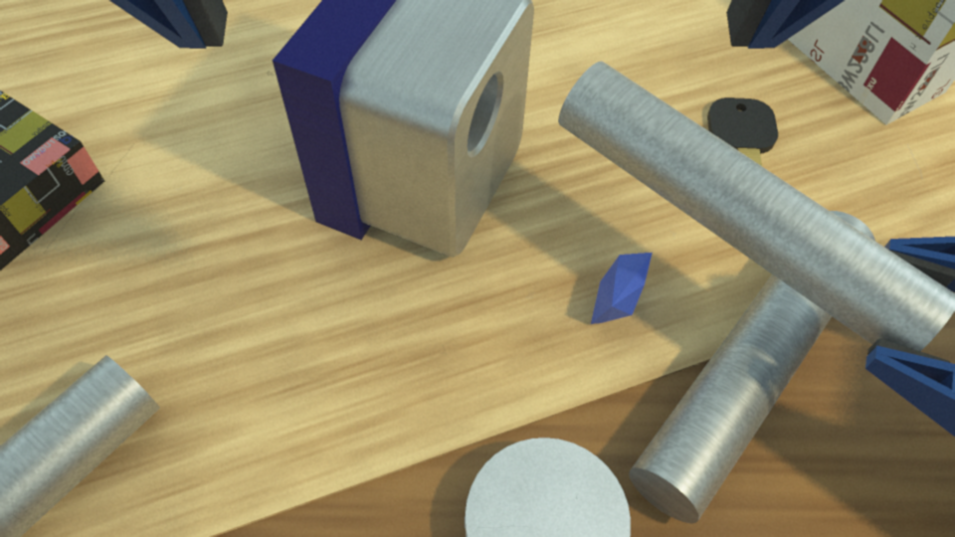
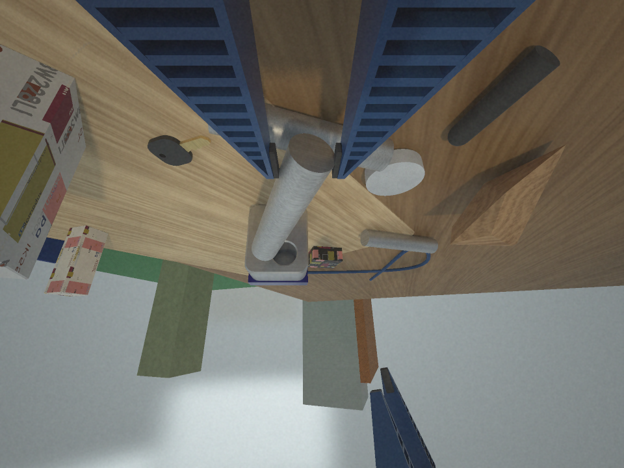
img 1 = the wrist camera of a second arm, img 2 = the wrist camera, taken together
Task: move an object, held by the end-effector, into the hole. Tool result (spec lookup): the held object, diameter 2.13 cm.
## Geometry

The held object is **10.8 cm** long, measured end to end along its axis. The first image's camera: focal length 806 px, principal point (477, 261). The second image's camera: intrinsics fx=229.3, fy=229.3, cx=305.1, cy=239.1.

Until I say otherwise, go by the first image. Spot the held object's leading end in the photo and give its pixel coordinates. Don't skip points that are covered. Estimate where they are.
(581, 94)

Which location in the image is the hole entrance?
(485, 114)

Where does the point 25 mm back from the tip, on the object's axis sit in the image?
(653, 143)

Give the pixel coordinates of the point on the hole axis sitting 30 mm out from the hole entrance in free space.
(585, 149)

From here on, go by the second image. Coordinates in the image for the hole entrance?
(284, 252)

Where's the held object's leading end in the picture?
(264, 248)

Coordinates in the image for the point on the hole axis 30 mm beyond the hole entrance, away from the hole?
(283, 241)

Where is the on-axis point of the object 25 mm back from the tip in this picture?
(271, 235)

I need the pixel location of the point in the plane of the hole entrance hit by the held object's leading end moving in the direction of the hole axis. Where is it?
(267, 256)

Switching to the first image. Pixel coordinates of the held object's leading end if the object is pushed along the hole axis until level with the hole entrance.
(508, 69)

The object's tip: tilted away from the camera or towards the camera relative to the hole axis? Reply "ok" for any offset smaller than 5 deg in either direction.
Away

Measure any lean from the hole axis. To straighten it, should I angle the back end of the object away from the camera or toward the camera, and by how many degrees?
Away from the camera, 8.4 degrees

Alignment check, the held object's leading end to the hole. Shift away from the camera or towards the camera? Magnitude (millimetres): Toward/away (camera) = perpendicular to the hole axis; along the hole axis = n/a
7.5 mm towards

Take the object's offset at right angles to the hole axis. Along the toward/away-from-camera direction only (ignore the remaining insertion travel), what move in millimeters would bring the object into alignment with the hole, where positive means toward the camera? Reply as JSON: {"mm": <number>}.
{"mm": 7.5}

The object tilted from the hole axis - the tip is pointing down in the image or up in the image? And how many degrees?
14.9 deg up

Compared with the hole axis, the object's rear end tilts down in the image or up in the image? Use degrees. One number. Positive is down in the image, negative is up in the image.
14.9
